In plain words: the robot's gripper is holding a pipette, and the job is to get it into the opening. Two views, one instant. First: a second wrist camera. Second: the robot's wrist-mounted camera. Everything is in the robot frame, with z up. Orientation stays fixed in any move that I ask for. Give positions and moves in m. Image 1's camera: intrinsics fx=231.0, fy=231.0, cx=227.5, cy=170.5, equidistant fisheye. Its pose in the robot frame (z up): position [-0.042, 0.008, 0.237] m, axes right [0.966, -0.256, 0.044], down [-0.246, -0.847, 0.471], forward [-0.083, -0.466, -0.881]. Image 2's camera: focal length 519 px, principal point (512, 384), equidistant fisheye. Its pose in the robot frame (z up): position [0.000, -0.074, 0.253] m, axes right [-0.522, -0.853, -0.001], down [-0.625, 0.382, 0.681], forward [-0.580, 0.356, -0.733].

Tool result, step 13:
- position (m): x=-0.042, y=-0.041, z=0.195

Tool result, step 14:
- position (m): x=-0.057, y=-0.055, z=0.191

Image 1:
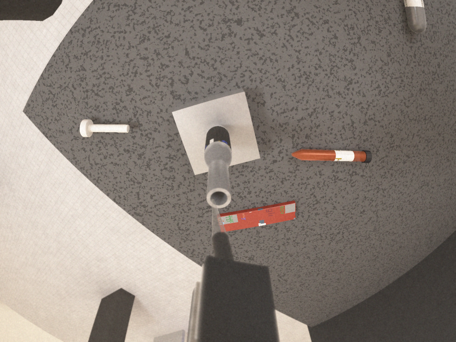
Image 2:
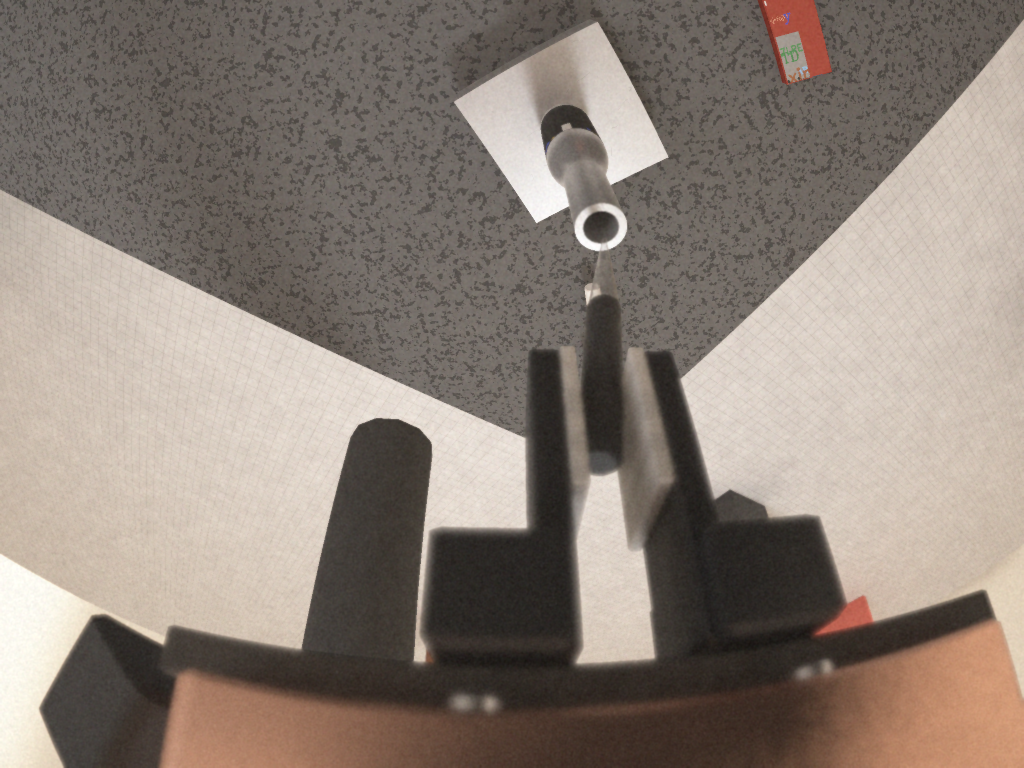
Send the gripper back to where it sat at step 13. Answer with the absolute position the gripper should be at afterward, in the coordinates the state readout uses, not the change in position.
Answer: x=-0.042, y=-0.041, z=0.195
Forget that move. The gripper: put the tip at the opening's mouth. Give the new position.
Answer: x=-0.054, y=-0.056, z=0.190
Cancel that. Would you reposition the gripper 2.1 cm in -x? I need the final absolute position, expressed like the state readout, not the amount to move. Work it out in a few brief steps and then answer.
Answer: Now at x=-0.057, y=-0.055, z=0.191
Move by x=-0.021, y=0.000, z=0.000
x: -0.057 - 0.021 = -0.078
y: -0.055 + 0.000 = -0.055
z: 0.191 + 0.000 = 0.191
=> x=-0.078, y=-0.055, z=0.191
